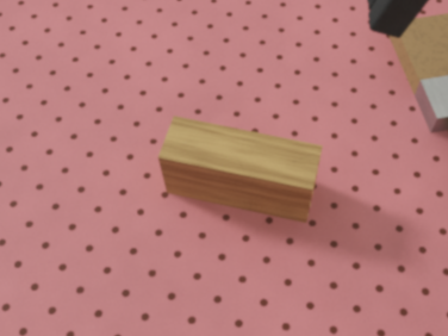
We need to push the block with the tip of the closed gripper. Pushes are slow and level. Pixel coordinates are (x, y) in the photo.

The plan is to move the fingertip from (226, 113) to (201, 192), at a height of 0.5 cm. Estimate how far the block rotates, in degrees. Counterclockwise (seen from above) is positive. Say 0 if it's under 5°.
42
